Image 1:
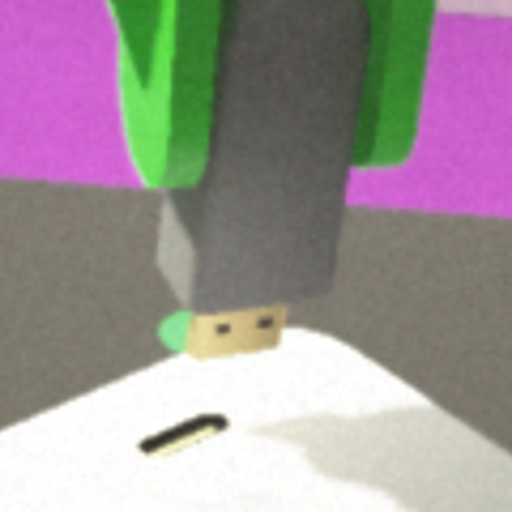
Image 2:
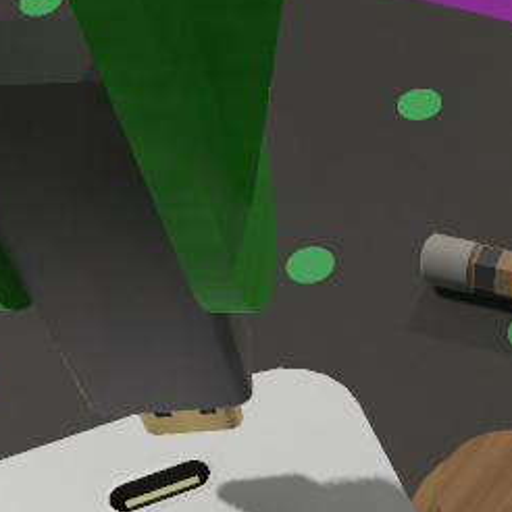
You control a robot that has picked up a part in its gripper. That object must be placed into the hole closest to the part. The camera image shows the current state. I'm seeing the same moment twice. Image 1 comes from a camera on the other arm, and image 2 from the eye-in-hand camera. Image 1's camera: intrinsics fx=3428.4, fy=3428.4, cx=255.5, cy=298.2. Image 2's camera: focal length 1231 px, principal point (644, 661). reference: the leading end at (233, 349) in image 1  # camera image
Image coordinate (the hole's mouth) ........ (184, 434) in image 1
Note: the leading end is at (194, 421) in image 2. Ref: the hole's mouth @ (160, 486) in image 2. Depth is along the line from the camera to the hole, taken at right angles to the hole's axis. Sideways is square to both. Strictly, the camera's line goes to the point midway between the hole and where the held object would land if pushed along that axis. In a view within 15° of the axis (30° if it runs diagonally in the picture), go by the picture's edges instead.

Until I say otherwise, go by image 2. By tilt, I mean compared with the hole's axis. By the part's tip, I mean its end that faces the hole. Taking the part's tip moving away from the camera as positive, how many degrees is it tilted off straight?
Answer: 5°
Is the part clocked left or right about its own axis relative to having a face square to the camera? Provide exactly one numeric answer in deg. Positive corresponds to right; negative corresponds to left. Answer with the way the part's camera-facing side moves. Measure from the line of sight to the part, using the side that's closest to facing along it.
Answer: -18
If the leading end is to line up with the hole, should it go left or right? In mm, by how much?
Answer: left, 5.0 mm
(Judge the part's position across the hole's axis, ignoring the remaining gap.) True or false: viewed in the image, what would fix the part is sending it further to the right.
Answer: False
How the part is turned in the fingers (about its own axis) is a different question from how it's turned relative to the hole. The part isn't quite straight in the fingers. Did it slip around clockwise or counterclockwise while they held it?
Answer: It slipped around counterclockwise, 7 degrees.
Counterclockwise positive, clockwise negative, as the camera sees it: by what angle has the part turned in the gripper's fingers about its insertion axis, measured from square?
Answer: 7°
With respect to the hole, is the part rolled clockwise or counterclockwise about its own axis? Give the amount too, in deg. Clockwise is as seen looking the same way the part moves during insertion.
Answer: clockwise, 19 degrees
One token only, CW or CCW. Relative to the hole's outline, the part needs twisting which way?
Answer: CCW
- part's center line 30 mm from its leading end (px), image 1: (277, 35)
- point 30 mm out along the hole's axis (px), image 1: (202, 111)
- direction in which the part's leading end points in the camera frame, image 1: [-0.11, 0.80, 0.59]
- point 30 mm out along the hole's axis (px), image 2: (29, 226)
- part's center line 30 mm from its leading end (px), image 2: (79, 155)
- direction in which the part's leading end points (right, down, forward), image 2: [-0.09, 0.40, 0.91]
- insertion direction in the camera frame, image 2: [-0.05, 0.47, 0.88]
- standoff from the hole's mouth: 6.2 mm
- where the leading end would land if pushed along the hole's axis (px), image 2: (213, 465)
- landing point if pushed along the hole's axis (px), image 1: (229, 413)
